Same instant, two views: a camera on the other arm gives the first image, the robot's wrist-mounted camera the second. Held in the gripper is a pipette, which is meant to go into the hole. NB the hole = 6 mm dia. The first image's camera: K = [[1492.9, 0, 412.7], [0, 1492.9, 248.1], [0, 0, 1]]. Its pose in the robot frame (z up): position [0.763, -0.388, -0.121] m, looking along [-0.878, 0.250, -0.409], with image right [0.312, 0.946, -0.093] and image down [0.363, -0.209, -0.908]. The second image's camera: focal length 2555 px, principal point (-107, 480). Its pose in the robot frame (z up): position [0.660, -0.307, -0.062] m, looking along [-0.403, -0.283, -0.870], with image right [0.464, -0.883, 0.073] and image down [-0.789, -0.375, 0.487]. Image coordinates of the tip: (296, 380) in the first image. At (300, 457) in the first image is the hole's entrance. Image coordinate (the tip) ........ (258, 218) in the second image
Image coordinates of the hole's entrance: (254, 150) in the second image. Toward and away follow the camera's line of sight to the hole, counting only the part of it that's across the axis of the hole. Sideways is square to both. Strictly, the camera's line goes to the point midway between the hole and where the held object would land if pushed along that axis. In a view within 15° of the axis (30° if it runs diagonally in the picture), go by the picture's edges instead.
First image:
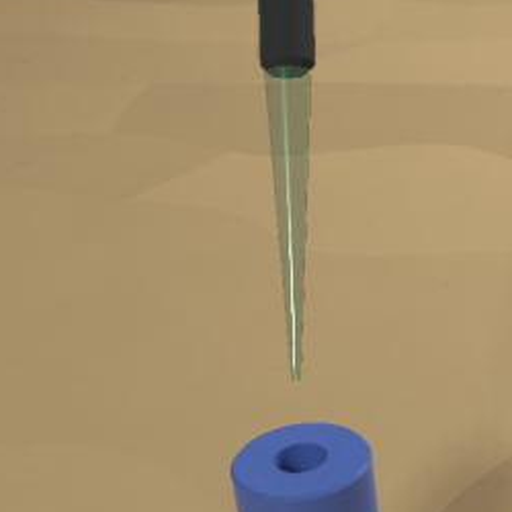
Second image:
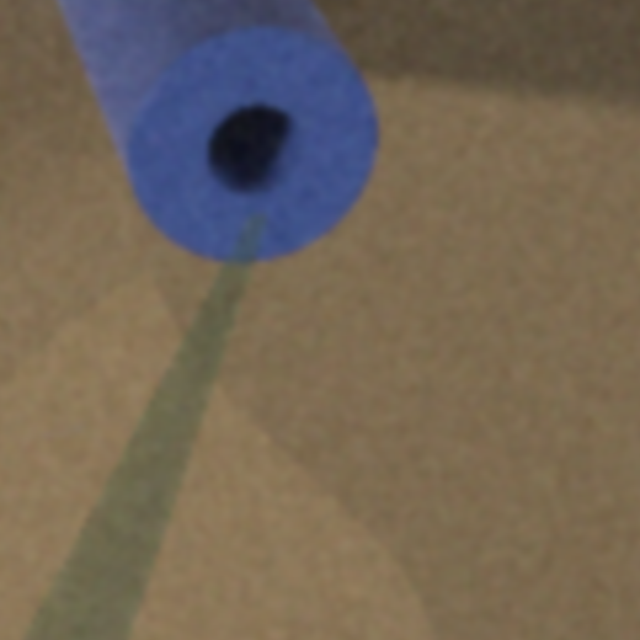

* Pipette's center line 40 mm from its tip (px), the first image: (286, 28)
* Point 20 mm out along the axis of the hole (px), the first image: (277, 295)
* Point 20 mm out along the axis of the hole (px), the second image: (325, 286)
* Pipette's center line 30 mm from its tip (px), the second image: (91, 607)
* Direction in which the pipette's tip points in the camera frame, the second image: [0.37, -0.74, 0.56]
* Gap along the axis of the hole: 0.009 m
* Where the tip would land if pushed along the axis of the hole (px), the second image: (230, 162)
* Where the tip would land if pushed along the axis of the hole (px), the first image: (306, 449)

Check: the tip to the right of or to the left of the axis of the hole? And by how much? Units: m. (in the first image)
Right, 0.001 m

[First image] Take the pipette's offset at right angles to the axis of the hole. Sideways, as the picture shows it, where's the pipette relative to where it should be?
Too far right

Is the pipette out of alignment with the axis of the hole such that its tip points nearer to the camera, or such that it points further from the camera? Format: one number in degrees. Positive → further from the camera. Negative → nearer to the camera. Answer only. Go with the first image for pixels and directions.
-34.1

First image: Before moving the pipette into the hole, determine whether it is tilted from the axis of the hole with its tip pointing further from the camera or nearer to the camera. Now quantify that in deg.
Nearer, 34.1°

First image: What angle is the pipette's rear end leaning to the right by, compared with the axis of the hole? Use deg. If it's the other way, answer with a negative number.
6.7

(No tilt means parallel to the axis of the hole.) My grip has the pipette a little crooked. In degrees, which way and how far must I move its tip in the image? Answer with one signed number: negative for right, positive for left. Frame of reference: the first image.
-6.7°

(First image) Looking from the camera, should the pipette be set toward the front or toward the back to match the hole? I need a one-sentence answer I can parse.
It should be set toward the front.
